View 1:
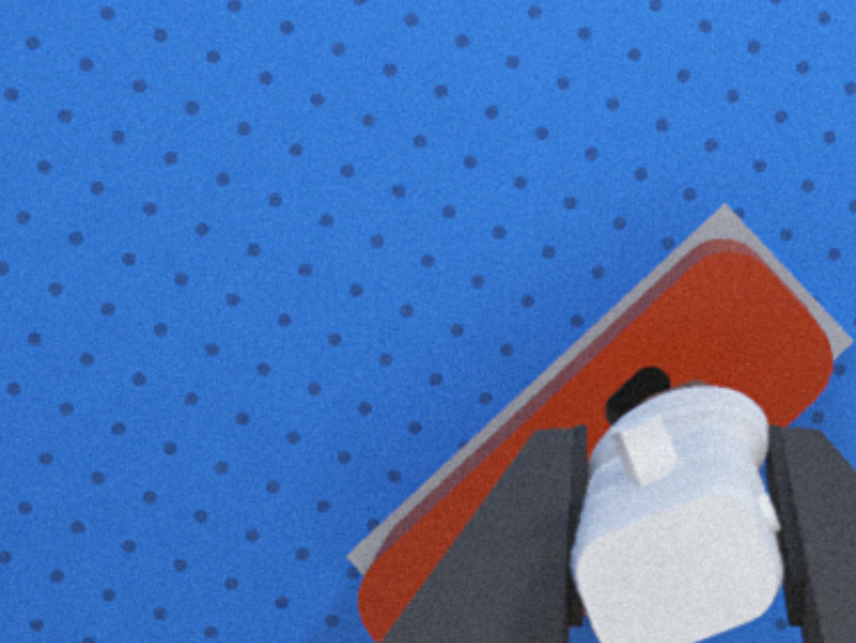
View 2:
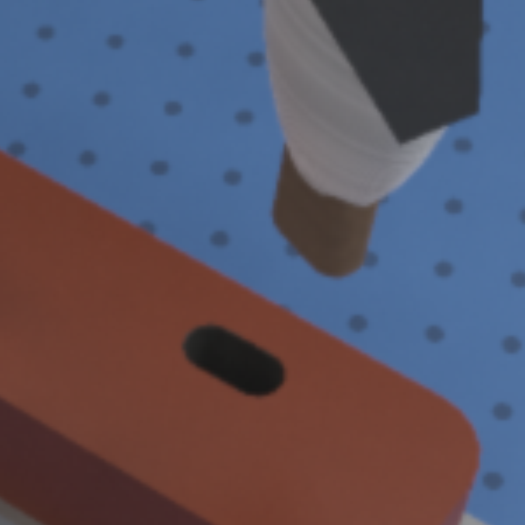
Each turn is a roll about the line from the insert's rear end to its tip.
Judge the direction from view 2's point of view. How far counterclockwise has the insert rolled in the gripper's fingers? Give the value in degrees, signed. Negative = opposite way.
+21
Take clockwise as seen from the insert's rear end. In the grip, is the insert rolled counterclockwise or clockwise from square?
Counterclockwise
